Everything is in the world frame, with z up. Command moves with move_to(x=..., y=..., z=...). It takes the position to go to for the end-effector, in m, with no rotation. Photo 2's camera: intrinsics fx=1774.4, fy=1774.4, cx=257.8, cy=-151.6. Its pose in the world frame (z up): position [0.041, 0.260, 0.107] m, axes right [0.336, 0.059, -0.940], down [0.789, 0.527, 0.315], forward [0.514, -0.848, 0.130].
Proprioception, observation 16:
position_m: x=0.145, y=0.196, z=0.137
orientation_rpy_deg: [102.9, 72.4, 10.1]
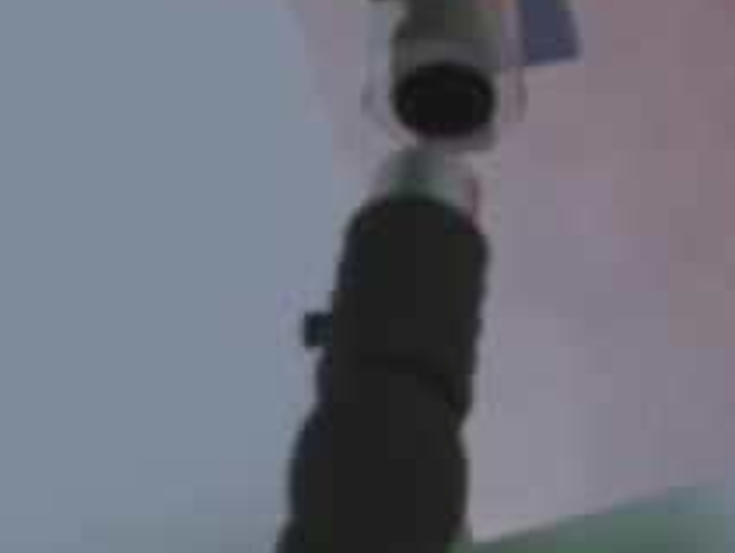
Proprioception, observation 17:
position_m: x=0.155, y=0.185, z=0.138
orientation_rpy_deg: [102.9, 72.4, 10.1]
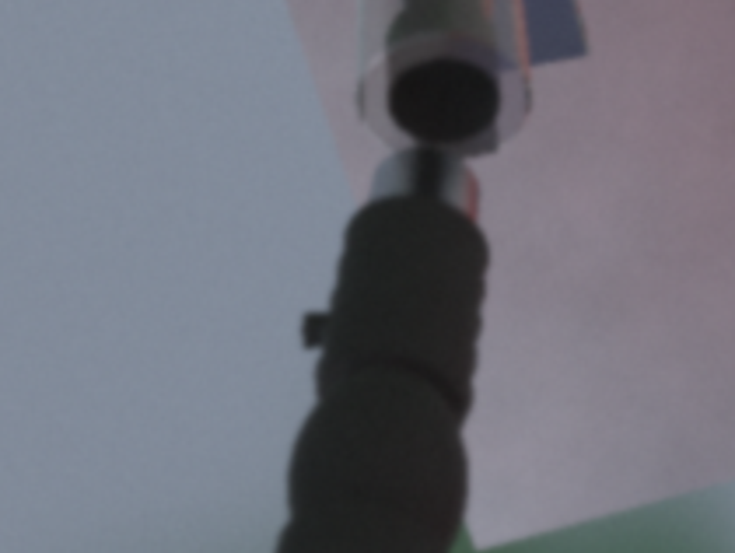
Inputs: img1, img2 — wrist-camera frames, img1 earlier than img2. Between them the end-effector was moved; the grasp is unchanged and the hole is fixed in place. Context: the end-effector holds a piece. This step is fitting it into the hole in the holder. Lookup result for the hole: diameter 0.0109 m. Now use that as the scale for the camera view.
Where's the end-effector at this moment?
x=0.155, y=0.185, z=0.138

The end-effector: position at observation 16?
x=0.145, y=0.196, z=0.137
